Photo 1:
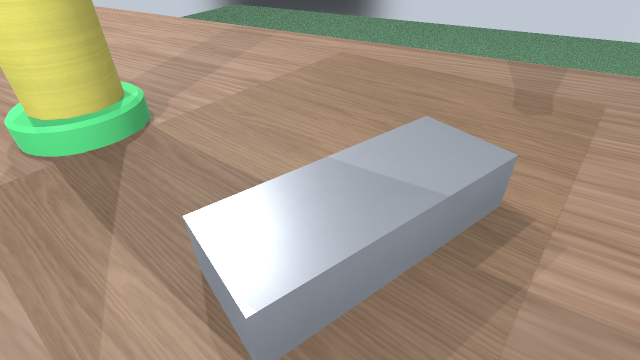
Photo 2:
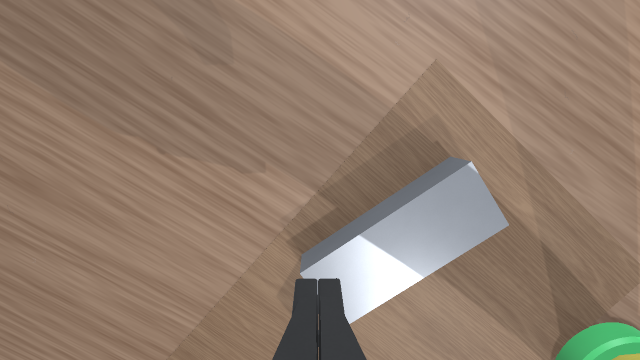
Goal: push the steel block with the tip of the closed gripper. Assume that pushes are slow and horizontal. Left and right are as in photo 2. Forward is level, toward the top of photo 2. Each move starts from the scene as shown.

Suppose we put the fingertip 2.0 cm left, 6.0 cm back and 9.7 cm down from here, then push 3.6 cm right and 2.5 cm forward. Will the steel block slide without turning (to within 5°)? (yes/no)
yes

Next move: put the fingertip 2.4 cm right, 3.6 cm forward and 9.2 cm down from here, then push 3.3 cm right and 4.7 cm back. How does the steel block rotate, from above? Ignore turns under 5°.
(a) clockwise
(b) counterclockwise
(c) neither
c

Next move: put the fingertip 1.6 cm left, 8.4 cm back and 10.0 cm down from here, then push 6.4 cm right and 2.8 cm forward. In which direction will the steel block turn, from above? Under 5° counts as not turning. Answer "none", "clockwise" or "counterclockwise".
counterclockwise
